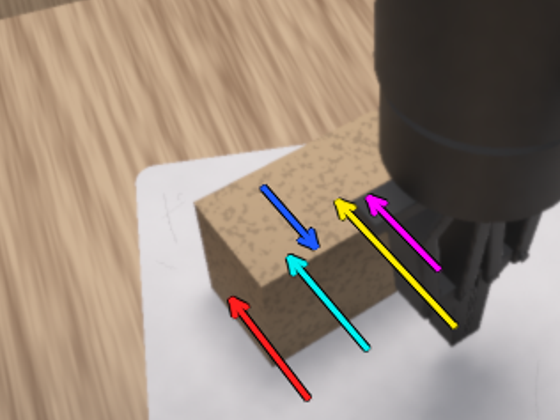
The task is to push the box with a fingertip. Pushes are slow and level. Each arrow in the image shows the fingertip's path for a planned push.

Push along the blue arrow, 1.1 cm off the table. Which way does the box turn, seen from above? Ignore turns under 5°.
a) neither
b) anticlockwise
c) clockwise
a
